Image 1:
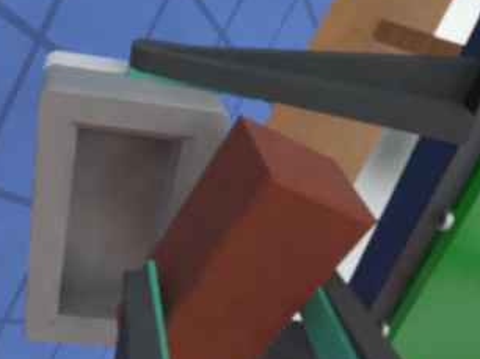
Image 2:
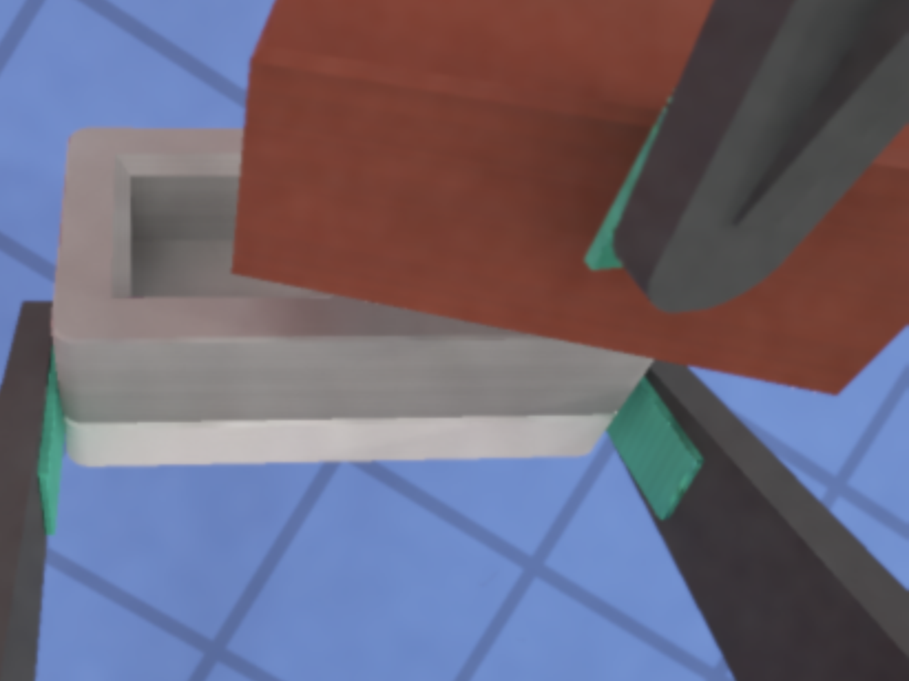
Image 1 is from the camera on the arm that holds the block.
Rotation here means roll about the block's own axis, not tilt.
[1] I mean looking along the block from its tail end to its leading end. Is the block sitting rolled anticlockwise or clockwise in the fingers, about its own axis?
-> Clockwise
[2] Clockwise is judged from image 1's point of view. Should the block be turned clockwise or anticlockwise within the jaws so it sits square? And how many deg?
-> Anticlockwise, 25.2°
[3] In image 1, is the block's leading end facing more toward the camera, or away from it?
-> Away
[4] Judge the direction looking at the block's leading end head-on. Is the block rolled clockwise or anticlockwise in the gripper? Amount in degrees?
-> Anticlockwise, 25.2°
